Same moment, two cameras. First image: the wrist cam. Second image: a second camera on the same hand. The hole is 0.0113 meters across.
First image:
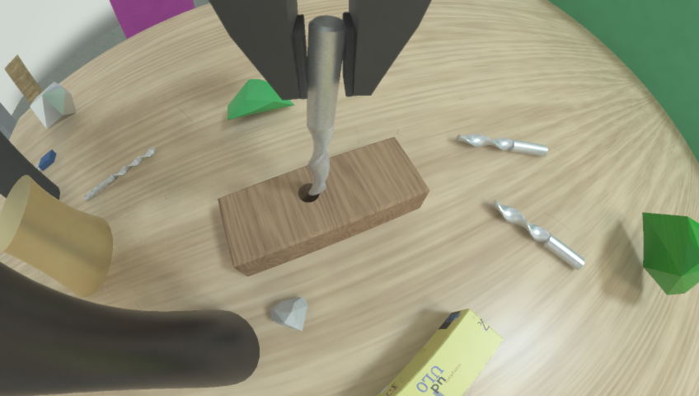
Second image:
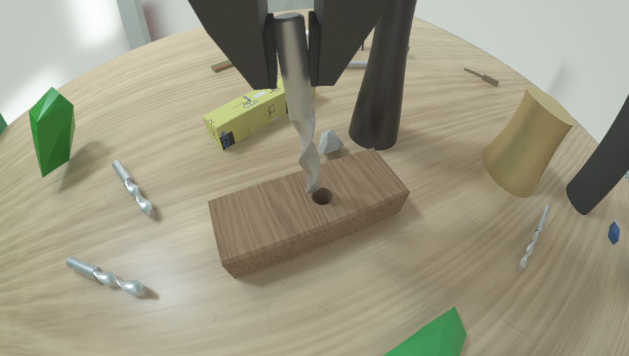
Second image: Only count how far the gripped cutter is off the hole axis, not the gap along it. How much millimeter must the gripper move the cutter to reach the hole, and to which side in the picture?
5 mm to the right

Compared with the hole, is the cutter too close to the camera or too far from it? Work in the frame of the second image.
Too far

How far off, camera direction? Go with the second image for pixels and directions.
1 mm too far from the camera.

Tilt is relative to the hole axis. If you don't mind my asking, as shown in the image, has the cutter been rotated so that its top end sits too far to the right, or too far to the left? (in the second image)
Its top end sits 5° too far to the left.

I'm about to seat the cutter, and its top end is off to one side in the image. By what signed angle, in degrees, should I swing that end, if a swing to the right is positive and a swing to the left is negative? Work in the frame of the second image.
5°
